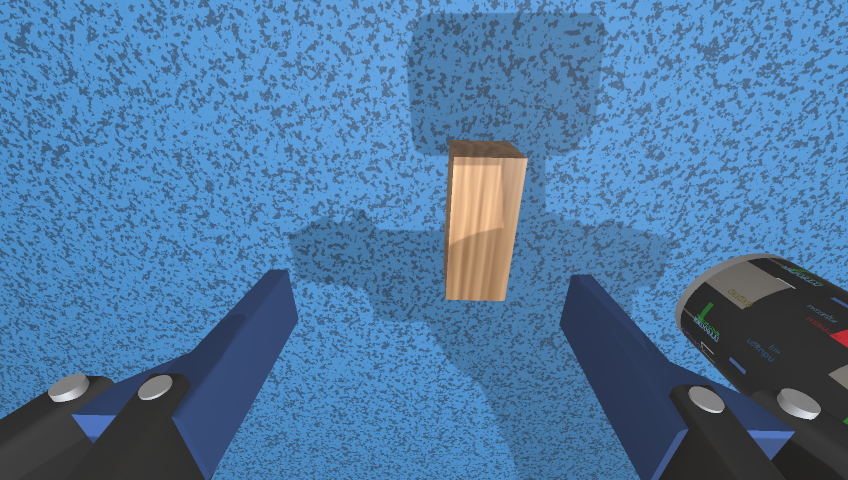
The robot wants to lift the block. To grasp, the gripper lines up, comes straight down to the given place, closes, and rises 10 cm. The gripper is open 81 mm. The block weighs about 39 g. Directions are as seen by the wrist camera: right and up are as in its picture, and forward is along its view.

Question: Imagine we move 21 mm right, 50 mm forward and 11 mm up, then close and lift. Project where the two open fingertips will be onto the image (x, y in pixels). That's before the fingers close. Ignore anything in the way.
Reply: (384, 253) and (563, 255)

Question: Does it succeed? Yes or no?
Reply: Yes

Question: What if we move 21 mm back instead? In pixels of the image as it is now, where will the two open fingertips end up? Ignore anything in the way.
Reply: (257, 311) and (604, 317)

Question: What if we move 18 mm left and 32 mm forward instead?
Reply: (281, 282) and (484, 285)

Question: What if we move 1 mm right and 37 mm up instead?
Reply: (297, 172) and (569, 175)

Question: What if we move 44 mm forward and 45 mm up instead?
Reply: (333, 174) and (521, 176)
